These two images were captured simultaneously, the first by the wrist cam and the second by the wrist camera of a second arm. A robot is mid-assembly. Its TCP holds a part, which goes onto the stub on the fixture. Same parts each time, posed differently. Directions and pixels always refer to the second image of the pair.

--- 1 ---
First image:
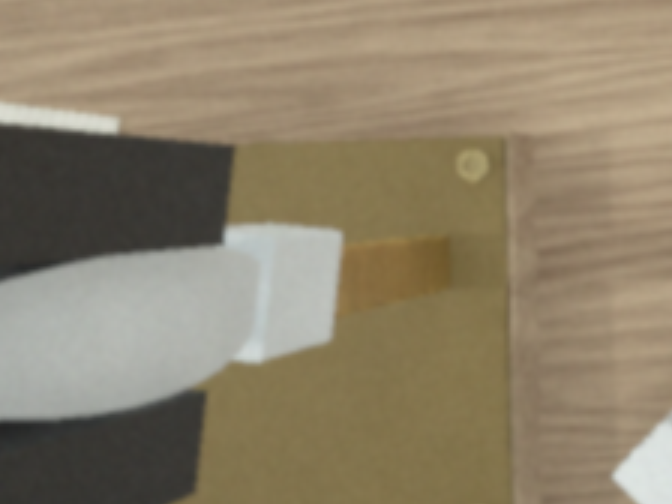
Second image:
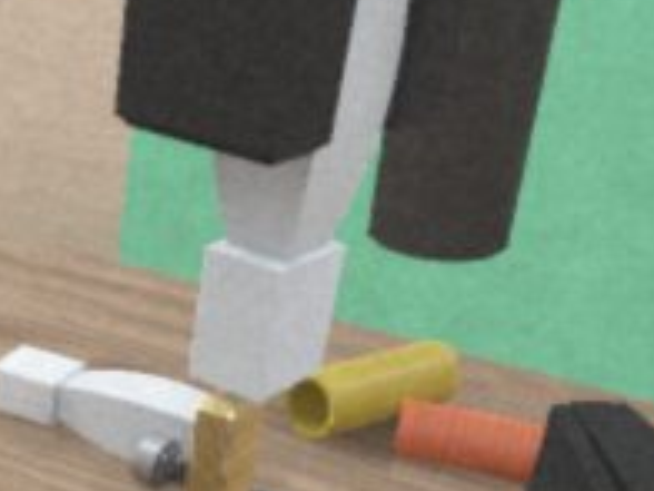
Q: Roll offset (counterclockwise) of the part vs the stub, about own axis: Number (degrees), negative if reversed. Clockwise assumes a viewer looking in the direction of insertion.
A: -7
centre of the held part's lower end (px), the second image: (255, 373)
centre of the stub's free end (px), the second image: (234, 390)
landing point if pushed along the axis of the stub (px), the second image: (251, 392)

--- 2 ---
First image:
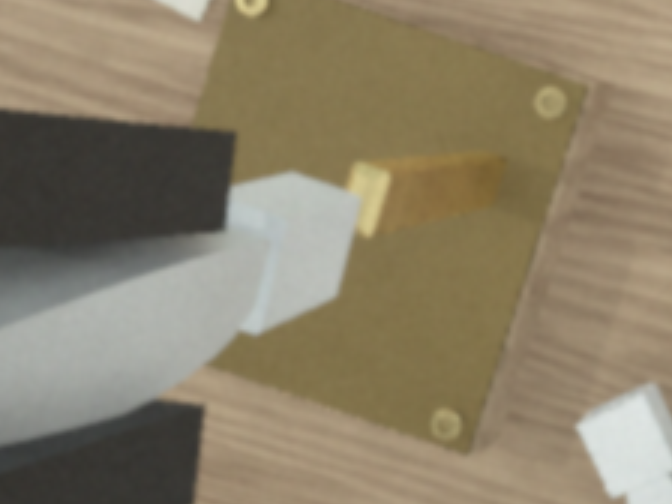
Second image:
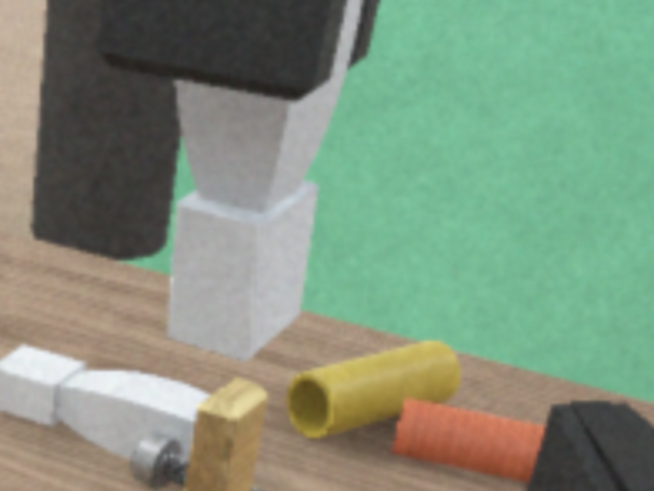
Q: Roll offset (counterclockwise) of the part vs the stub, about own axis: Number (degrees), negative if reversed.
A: 0
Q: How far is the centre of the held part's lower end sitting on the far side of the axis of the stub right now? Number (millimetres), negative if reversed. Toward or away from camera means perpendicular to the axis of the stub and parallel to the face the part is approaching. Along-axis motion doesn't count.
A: -3.8
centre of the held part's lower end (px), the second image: (233, 326)
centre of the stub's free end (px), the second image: (234, 390)
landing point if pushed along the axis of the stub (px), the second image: (221, 401)

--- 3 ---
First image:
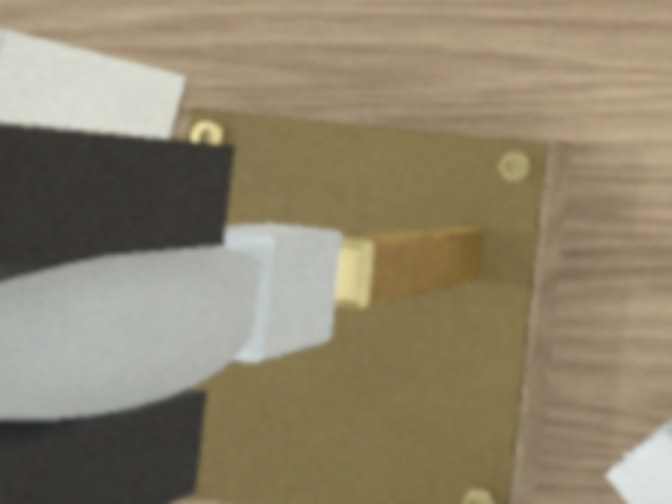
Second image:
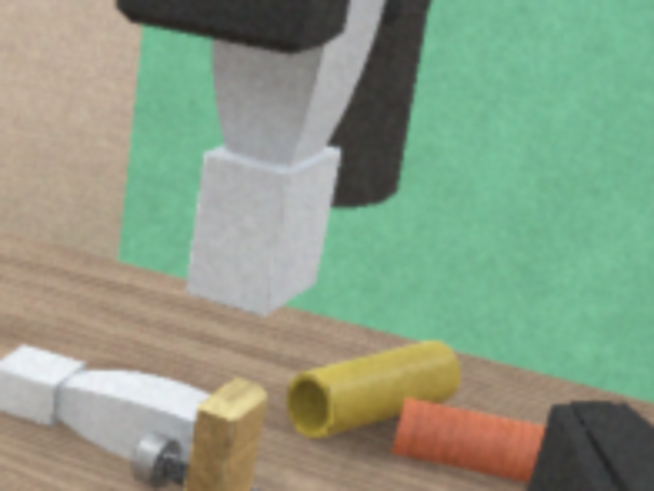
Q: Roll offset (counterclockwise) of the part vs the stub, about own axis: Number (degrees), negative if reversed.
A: 0
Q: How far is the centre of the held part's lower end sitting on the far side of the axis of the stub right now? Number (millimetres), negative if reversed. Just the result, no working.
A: 0.0
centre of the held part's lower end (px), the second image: (251, 288)
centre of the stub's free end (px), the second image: (234, 390)
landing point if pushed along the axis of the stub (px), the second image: (234, 390)

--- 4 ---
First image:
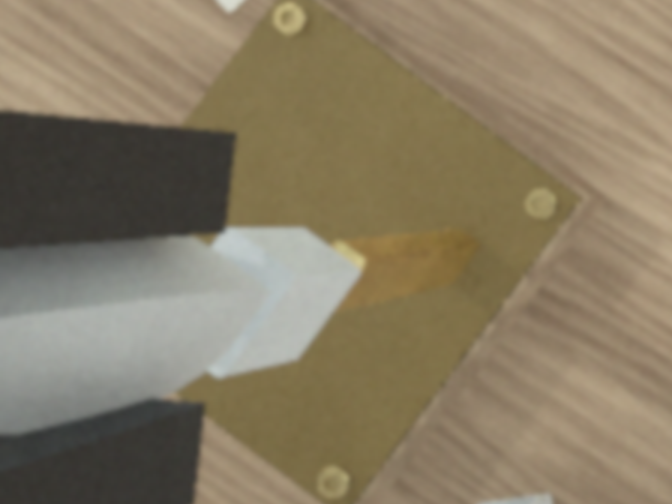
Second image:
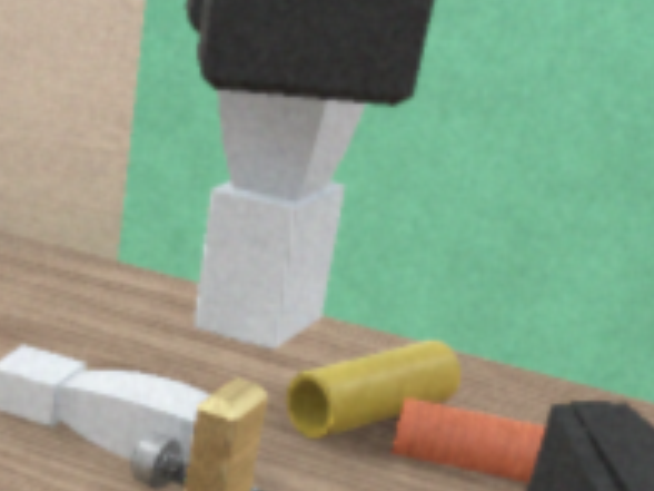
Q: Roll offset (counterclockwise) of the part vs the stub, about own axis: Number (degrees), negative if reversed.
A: 1
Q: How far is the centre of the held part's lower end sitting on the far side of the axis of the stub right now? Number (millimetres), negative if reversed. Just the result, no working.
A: -0.9
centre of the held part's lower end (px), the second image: (258, 323)
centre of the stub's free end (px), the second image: (234, 390)
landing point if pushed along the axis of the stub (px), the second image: (246, 394)

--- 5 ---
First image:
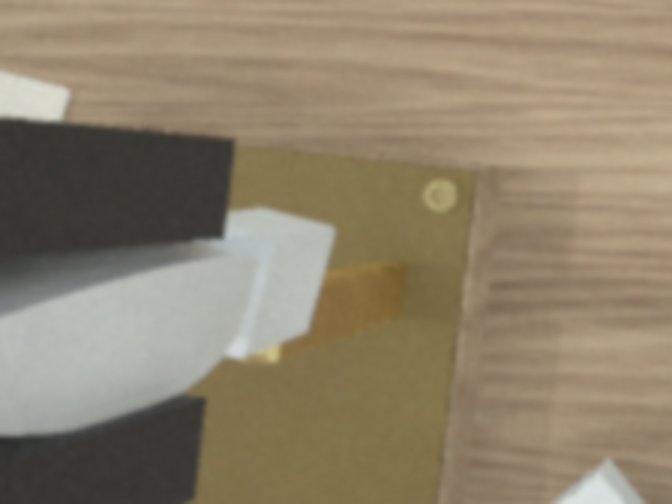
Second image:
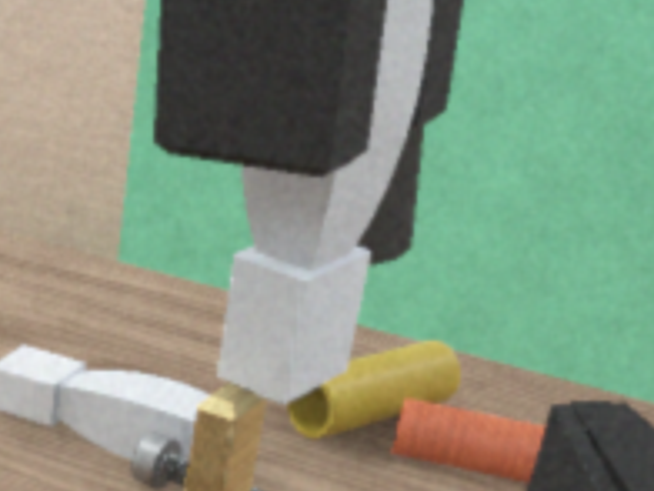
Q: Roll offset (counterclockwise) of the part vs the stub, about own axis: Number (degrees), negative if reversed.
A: -9
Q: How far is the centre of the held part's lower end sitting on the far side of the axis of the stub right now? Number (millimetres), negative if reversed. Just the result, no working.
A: 6.5
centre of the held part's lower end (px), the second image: (282, 374)
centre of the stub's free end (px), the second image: (234, 390)
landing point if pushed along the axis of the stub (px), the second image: (282, 377)

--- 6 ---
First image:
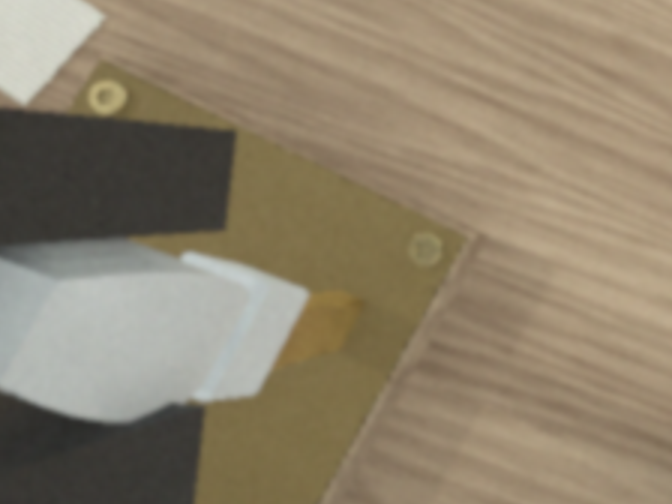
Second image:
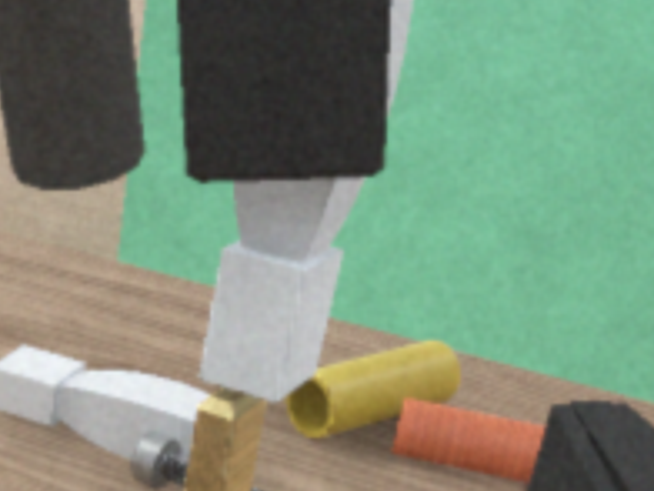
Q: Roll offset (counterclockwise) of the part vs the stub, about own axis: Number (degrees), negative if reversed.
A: 4
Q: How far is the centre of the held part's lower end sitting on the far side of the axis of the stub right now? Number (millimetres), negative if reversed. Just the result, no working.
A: 2.2
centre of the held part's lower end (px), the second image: (258, 377)
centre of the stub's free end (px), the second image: (234, 390)
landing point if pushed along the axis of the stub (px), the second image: (256, 386)
